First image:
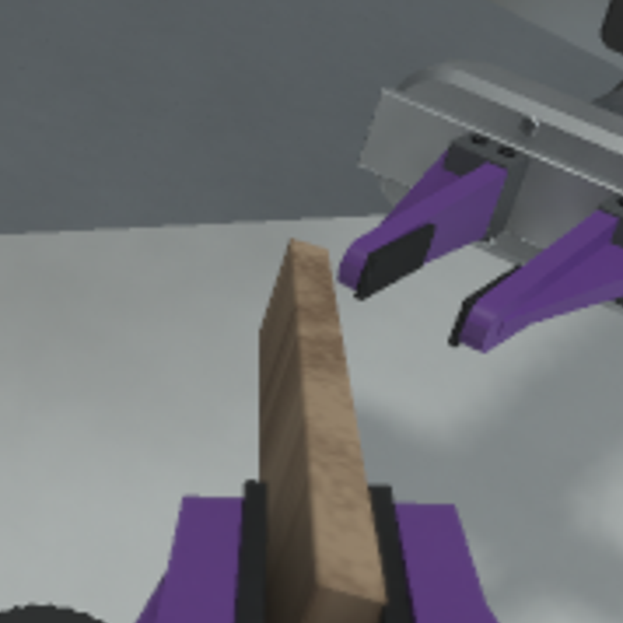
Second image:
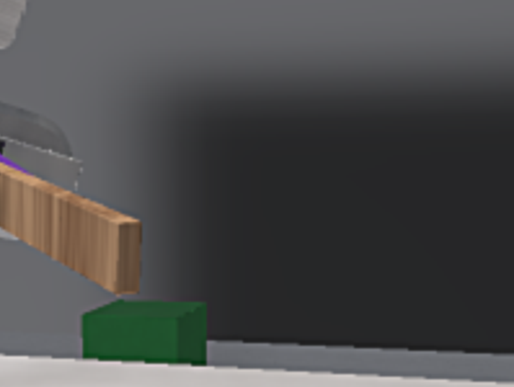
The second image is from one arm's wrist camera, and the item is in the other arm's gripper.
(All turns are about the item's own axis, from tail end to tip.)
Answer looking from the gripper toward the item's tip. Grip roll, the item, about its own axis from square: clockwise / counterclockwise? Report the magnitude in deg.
clockwise, 16.2°
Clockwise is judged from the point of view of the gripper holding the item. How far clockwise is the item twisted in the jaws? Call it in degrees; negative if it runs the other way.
16.2
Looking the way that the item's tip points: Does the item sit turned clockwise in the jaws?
yes
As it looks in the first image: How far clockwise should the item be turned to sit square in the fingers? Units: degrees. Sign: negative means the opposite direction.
-16.2
